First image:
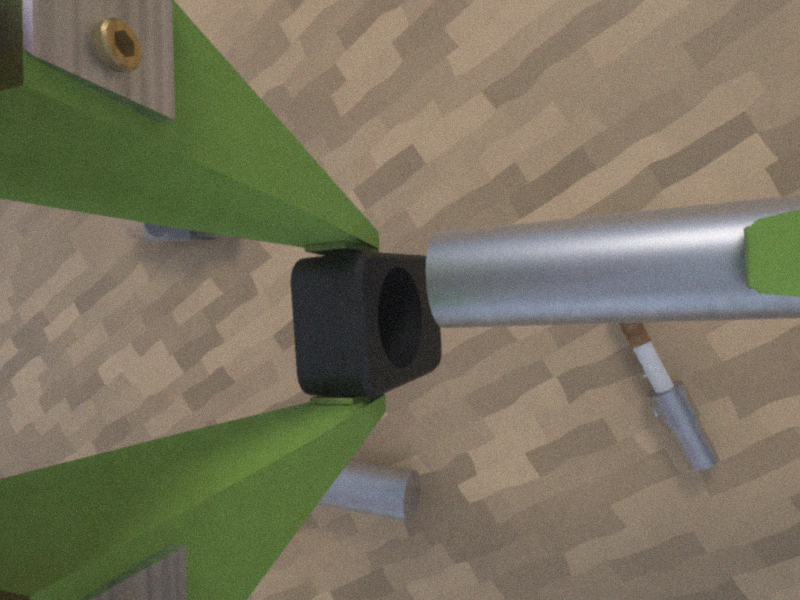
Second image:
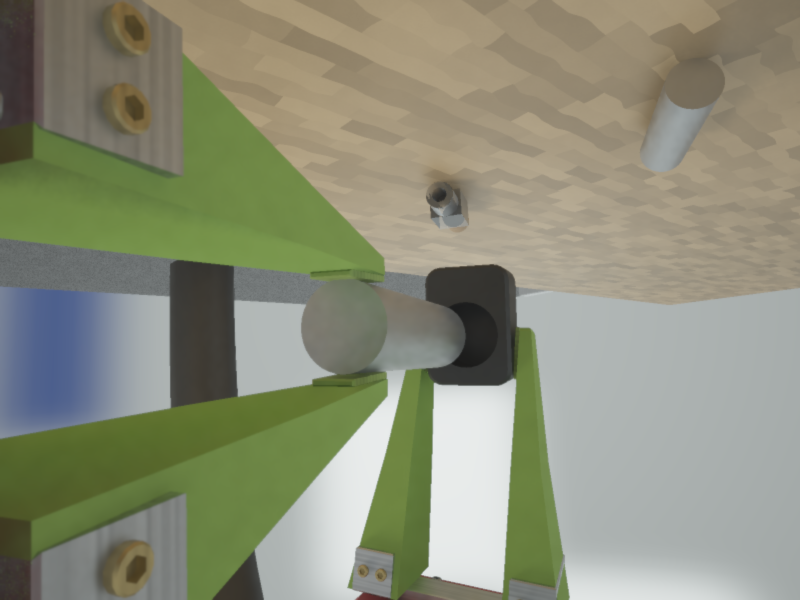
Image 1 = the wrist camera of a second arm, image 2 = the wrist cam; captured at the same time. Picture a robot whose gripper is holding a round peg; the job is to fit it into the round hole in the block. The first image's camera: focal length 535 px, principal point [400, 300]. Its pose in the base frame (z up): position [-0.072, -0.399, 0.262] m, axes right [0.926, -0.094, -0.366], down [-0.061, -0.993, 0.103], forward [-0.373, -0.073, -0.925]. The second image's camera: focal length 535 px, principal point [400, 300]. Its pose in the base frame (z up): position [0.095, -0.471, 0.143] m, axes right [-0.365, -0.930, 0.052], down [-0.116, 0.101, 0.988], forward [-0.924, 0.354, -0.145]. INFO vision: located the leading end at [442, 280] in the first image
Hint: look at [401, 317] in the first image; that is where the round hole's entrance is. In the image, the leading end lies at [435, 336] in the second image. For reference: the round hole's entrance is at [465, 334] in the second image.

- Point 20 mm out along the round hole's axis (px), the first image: [471, 314]
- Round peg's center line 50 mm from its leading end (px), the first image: [651, 266]
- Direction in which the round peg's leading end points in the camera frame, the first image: [-0.92, 0.05, 0.39]
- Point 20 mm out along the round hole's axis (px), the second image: [452, 335]
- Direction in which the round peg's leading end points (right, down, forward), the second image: [0.35, 0.10, 0.93]
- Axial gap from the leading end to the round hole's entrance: 13 mm
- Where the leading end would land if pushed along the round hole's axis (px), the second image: [443, 335]
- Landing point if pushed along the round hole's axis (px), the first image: [399, 282]
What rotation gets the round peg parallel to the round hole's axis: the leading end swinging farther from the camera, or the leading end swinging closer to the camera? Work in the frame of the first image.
Farther
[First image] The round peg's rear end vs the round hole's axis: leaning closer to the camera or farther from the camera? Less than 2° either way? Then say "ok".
Farther
